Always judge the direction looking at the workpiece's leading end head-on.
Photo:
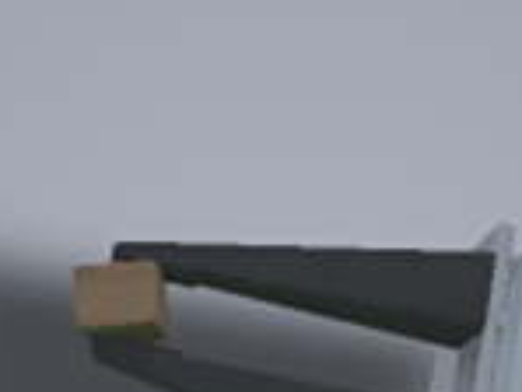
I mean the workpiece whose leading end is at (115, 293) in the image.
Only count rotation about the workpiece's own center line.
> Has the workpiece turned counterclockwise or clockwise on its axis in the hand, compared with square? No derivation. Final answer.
Counterclockwise
